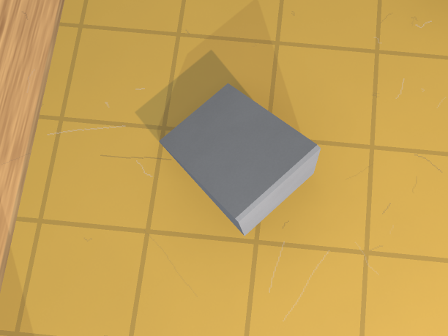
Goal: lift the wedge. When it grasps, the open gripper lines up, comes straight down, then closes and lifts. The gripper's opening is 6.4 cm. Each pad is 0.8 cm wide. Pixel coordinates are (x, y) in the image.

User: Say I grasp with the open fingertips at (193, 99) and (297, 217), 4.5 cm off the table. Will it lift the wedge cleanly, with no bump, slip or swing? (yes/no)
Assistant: no
